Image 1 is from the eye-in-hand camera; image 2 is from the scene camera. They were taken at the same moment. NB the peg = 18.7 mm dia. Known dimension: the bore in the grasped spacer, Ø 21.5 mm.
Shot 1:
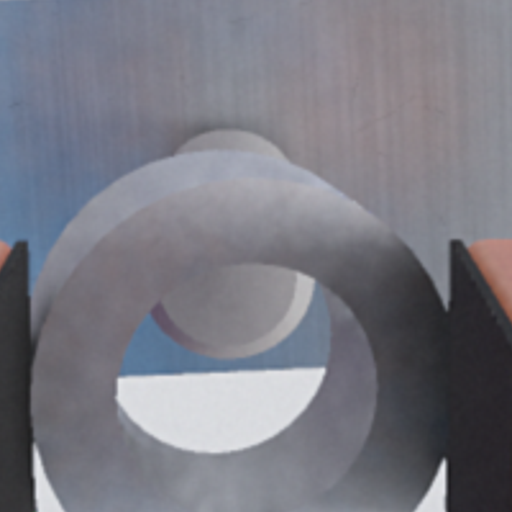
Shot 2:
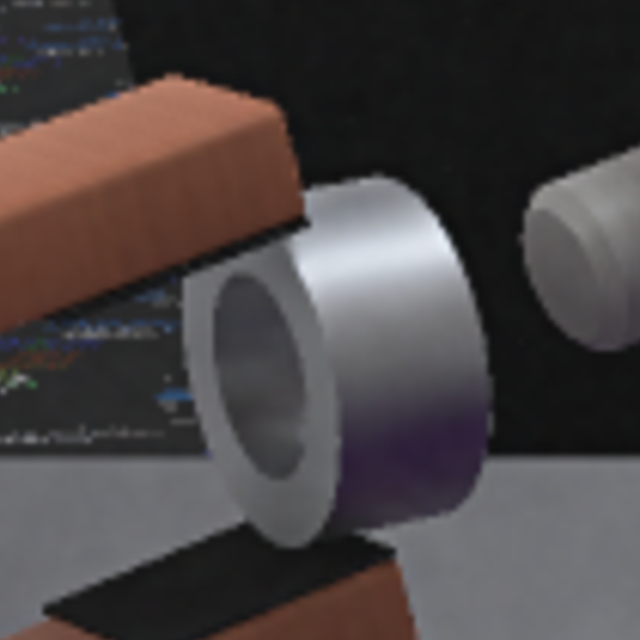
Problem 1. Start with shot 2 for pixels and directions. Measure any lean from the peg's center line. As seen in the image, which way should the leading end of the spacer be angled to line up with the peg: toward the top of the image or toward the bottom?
top
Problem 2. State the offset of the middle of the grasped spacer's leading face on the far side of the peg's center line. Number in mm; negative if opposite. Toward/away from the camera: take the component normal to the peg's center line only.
0
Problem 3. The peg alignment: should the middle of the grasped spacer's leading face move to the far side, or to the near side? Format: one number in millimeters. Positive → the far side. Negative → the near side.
0
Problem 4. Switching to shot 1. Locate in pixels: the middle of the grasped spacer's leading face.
[217, 339]
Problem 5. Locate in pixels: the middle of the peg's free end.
[226, 279]
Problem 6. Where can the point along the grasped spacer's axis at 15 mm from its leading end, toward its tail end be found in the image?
[244, 387]
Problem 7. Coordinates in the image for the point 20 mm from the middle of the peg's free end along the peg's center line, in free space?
[225, 338]
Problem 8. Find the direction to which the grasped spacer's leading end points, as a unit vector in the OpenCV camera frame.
[-0.11, -0.12, 0.99]
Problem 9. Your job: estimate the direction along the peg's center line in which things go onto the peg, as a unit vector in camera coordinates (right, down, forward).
[0.05, -0.17, 0.98]
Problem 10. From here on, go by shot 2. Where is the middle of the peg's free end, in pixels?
[561, 275]
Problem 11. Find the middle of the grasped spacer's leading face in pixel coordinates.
[410, 345]
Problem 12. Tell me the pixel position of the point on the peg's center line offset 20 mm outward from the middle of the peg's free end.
[398, 341]
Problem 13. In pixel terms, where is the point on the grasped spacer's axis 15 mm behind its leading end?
[276, 373]
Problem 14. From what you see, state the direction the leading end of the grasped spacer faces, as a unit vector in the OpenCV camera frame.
[0.77, -0.19, 0.61]
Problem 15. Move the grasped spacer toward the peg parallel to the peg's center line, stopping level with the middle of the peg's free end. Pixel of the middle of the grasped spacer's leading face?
[565, 282]
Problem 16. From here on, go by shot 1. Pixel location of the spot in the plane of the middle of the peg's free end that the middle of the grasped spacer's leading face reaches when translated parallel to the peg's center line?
[219, 283]
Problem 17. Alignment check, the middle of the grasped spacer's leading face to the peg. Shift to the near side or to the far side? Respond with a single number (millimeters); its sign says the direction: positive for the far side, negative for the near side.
0
